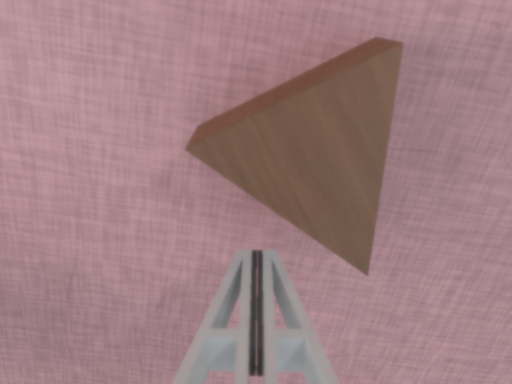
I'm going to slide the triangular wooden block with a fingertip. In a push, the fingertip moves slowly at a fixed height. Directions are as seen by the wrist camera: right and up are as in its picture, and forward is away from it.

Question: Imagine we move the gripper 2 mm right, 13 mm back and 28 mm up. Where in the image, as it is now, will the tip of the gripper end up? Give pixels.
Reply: [266, 159]

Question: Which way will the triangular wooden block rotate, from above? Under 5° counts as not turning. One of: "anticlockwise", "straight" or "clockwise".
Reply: clockwise
